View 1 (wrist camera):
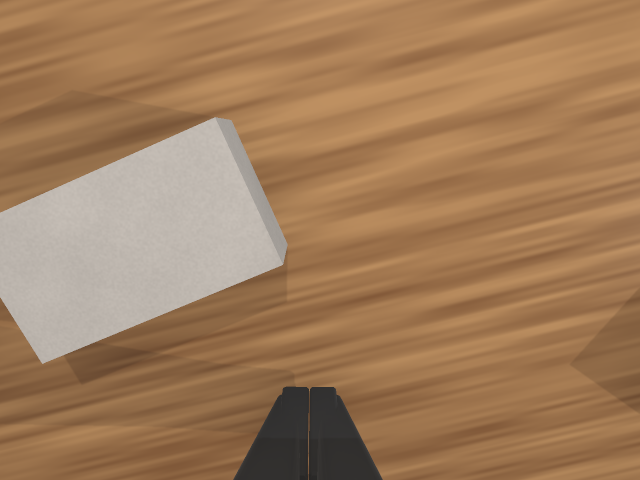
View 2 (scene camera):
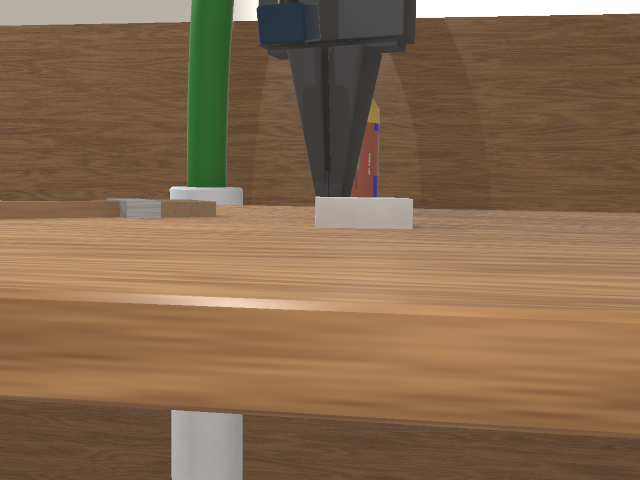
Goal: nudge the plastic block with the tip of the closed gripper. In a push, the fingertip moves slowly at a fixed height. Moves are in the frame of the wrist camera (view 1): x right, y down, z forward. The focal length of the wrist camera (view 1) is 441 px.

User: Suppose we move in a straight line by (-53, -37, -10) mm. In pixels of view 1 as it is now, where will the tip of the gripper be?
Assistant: (99, 290)

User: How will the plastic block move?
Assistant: It slides, and turns clockwise by about 30° (seen from above).
